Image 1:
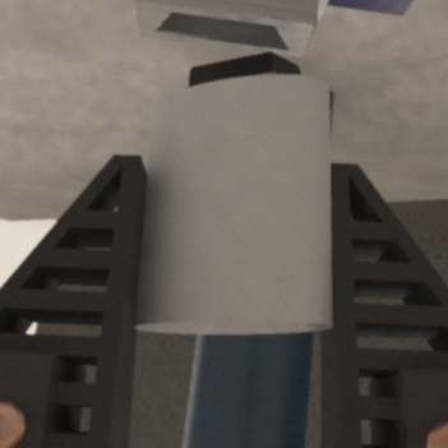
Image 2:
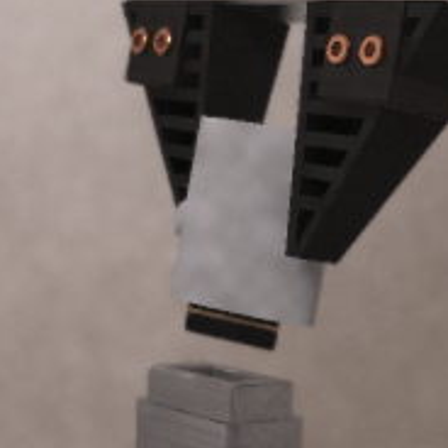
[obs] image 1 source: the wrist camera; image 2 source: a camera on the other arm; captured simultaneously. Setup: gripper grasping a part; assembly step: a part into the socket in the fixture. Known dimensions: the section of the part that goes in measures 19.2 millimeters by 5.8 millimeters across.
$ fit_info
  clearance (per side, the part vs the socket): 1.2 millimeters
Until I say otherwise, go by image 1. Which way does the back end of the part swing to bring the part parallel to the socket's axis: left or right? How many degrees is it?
Left, 4 degrees
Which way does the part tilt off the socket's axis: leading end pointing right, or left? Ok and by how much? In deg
Left, 4 degrees
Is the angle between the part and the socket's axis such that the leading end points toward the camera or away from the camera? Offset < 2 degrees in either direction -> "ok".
Away
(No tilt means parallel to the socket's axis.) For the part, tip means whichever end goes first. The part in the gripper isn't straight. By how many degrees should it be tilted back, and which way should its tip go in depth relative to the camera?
7°, tip toward the camera
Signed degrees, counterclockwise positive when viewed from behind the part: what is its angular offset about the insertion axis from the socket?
+29
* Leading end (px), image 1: (237, 67)
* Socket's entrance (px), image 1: (222, 30)
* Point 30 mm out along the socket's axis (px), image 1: (197, 209)
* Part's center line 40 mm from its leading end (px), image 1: (227, 321)
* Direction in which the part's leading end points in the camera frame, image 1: [0.04, -0.92, 0.38]
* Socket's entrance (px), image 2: (218, 372)
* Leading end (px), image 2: (234, 340)
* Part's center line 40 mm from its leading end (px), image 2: (272, 132)
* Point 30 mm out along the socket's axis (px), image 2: (223, 215)
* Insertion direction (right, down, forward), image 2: [-0.03, 1.00, 0.02]
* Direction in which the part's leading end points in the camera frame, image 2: [-0.18, 0.98, 0.01]
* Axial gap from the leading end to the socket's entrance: 6.4 mm
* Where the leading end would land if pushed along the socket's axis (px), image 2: (233, 374)
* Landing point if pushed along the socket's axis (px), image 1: (242, 30)
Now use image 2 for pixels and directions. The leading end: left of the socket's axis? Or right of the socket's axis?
Right
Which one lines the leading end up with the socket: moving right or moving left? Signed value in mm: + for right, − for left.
-2.9
